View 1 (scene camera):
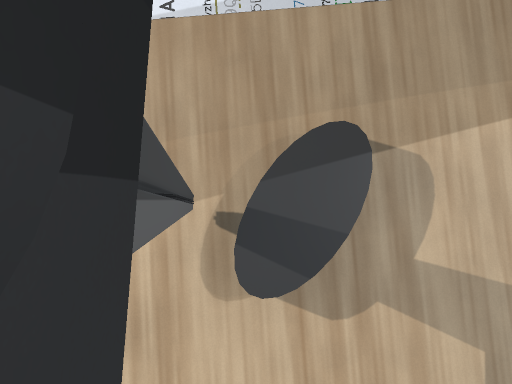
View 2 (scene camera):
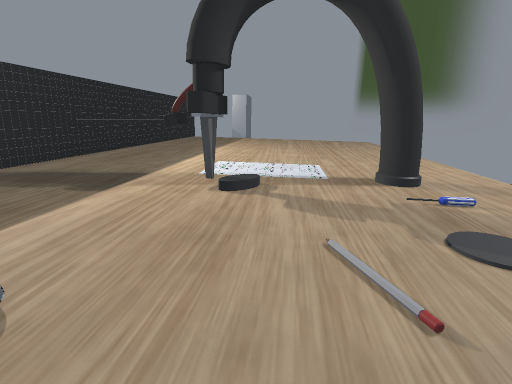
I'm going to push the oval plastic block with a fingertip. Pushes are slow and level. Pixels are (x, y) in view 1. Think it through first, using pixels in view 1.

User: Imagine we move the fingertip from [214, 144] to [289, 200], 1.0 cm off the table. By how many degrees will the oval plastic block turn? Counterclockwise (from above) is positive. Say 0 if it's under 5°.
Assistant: Center of mass: [301, 208]
Looking along the push, its line passes 0.1 cm right of the center of mass.
That leaves almost no lever to turn it.
Answer: 0
